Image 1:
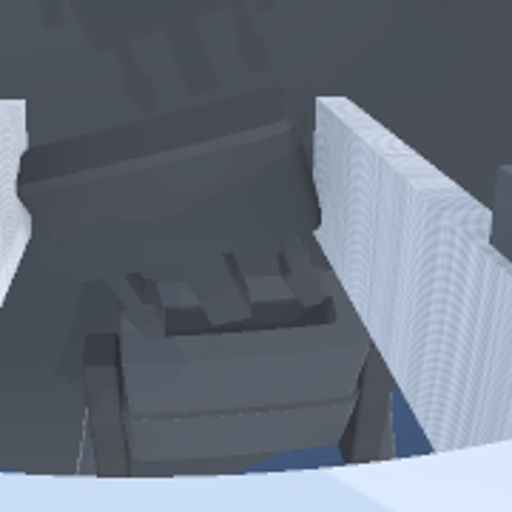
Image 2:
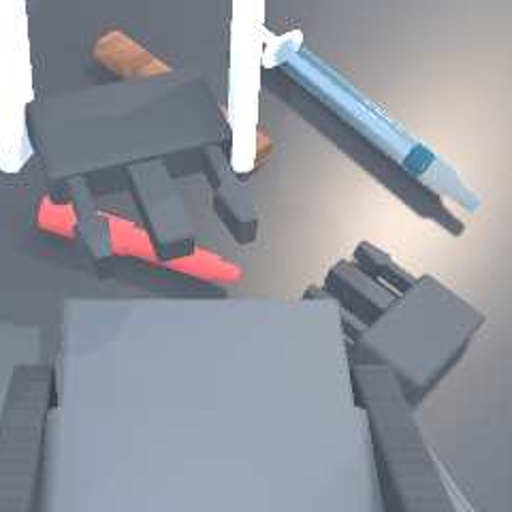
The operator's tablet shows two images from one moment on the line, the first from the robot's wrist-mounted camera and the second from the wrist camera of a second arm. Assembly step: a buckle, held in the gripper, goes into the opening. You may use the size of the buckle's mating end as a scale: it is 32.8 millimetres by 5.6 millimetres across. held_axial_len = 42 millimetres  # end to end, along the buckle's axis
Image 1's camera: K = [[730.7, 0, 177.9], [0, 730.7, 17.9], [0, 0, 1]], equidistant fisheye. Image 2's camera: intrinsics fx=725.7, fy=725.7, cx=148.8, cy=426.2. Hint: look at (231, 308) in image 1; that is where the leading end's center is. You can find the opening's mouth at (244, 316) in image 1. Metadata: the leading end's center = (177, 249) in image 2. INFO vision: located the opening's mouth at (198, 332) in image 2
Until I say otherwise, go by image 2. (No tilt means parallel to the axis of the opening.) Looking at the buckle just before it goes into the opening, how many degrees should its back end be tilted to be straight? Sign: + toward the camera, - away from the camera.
-2°
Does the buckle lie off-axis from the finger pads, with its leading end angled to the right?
yes
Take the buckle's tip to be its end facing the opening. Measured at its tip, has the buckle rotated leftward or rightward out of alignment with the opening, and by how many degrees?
Rightward, 17°
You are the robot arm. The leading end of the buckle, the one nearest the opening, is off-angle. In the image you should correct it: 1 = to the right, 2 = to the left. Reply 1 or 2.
2
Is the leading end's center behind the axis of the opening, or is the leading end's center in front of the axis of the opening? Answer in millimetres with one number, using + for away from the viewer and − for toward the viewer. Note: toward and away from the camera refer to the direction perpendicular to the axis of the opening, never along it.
-7
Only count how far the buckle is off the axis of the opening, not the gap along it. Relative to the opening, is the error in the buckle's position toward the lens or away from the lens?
Toward the lens
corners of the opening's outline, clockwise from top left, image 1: (151, 307), (331, 293), (338, 322), (152, 337)
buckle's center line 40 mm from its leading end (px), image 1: (150, 148)
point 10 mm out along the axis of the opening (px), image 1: (247, 285)
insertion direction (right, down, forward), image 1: [0.01, 0.83, 0.56]
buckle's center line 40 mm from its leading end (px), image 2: (115, 105)
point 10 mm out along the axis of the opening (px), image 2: (196, 288)
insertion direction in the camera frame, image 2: [0.00, 0.87, -0.49]
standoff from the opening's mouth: 13 mm
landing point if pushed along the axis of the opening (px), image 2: (179, 308)
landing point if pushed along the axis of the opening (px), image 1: (228, 348)
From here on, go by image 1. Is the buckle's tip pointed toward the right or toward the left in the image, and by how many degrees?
Toward the right, 17°
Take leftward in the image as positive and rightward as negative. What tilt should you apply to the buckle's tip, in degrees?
17°
